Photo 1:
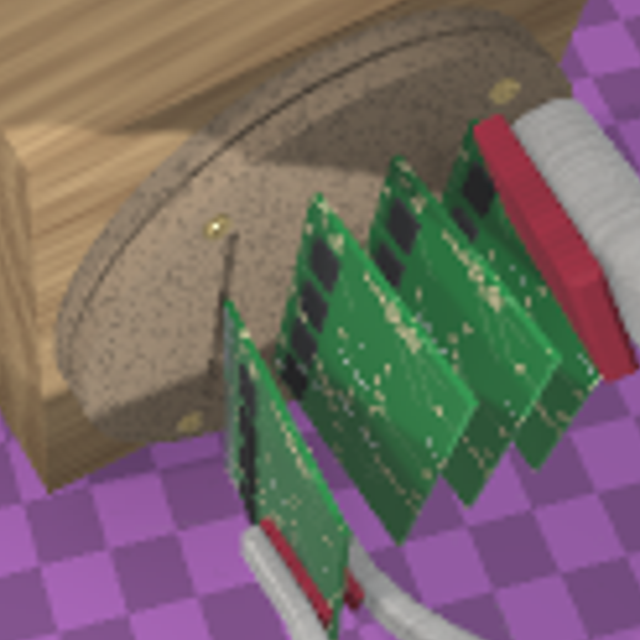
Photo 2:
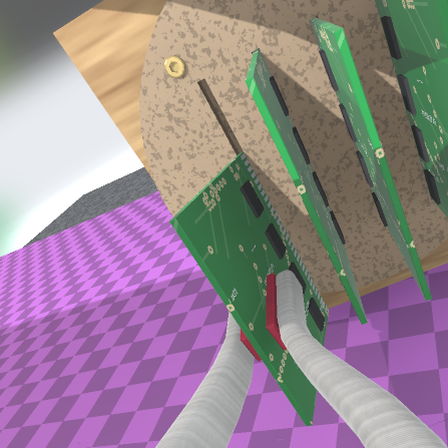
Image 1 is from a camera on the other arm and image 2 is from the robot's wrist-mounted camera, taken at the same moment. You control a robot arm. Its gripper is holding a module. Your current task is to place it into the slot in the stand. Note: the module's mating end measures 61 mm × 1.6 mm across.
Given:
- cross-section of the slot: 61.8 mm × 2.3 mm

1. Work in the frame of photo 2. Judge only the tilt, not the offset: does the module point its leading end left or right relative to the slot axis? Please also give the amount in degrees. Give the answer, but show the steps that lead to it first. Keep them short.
Leading end at (288, 239)
50 mm back along its center line: (251, 333)
If it were straight, that would be at (296, 342)
The difference has a component of 44.7 px left
At about 4.39 px/mm, that's 44.7 / 4.39 = 10.2 mm
Its tail end leans asin(10.2 / 50) = 12° that way, so its leading end points right
Answer: 12 degrees right

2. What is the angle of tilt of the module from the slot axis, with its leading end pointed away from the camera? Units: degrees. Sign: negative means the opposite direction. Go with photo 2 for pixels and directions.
2

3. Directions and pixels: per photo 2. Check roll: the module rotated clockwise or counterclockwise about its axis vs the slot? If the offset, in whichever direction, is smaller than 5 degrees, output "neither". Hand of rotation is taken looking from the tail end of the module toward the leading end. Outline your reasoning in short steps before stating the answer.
Across its leading end, its midline runs from (242, 155) to (325, 308)
Matched to the slot, that would run from (246, 153) to (322, 309)
So it's rolled about 2° counterclockwise
Answer: neither

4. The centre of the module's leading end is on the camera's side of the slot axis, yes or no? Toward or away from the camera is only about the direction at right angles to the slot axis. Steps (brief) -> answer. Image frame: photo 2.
Photo 2: leading end at (288, 239), slot at (254, 180)
Photo 1: leading end at (228, 391), slot at (219, 325)
Let g be the gap along the axis, d the offset away from photo 2's camera, and s the offset to the right in photo 2
s ≈ 10.4 mm
In photo 2 it looks 17.3 mm out along the axis: 0.35 g + 0.93 d - 0.11 s = 17.3
In photo 1 it looks 11.8 mm out along the axis: 0.92 g + 0.27 d + 0.28 s = 11.8
Solving: g = 4.3 mm, d = 18.2 mm
Answer: No

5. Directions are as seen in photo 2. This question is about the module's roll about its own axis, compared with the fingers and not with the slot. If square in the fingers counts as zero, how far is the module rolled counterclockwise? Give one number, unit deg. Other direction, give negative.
-1
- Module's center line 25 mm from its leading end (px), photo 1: (279, 493)
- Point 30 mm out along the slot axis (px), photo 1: (306, 453)
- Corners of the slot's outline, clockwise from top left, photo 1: (227, 237), (239, 231), (212, 397), (202, 402)
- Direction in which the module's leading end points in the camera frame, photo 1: [-0.33, -0.78, 0.53]
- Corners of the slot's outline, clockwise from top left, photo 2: (197, 83), (205, 79), (298, 256), (292, 258)
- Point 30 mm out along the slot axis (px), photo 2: (251, 223)
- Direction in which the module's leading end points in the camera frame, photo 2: [0.16, -0.53, 0.83]
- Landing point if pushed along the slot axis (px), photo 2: (287, 233)
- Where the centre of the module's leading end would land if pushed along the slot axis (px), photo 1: (217, 375)

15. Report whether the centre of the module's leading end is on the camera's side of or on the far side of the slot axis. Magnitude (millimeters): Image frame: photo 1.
20.1 mm to the far side

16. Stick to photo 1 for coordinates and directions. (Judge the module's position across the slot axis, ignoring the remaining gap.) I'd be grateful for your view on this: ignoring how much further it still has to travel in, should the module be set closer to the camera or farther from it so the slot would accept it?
closer
